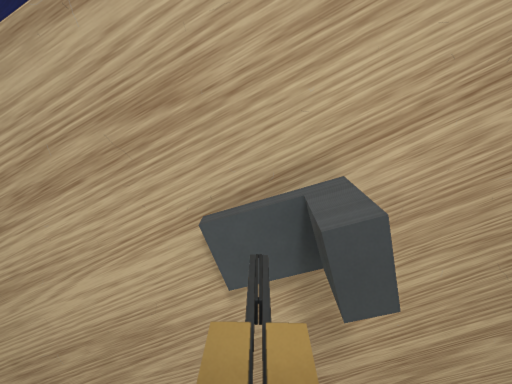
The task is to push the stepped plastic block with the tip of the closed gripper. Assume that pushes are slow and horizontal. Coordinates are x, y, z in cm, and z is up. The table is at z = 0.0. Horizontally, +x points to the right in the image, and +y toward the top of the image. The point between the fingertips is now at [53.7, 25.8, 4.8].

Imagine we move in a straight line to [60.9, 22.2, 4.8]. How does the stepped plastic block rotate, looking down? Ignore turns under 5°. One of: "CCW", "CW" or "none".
CCW

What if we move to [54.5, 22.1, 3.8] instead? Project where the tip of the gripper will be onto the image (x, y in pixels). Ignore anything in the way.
[271, 301]
